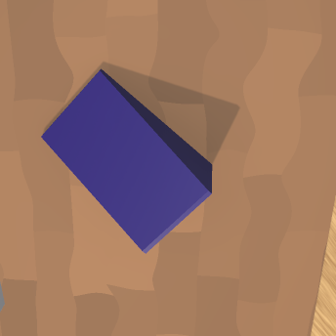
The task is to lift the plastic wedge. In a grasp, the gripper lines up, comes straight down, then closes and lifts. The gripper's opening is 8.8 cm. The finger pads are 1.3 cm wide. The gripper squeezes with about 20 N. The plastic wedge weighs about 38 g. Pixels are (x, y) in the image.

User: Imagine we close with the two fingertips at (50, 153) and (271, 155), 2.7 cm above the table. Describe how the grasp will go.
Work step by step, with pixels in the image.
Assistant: Way in: clear.
Between the pads: nothing. They close 0.5 cm short of it.
Answer: The fingers miss it, and close on air.
